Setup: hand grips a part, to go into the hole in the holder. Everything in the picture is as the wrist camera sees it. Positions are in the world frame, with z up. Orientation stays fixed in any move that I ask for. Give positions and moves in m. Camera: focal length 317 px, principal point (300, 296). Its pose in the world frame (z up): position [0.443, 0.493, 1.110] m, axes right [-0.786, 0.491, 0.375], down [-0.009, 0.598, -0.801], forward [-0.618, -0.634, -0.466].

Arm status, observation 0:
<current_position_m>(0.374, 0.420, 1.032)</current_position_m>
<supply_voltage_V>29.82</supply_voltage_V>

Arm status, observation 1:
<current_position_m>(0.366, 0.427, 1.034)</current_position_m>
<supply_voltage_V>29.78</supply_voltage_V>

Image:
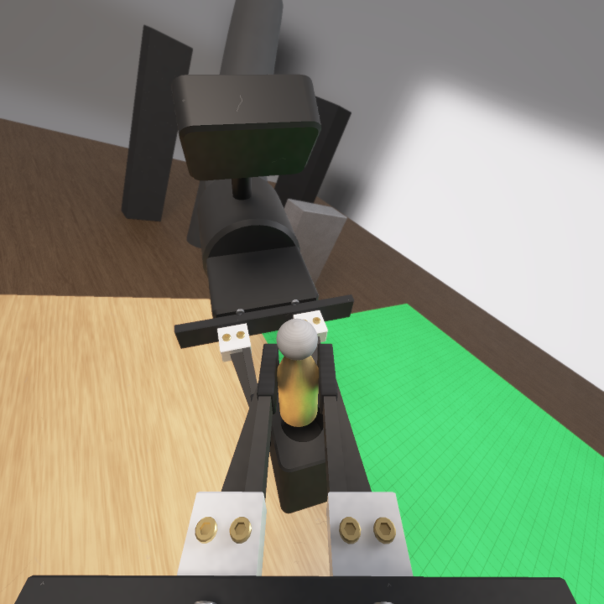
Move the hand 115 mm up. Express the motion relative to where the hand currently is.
(0.000, 0.000, 0.115)
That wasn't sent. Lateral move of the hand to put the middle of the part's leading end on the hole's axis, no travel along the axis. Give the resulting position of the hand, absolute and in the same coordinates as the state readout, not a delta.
(0.365, 0.429, 1.034)
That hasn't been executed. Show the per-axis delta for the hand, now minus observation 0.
(-0.008, 0.007, 0.002)
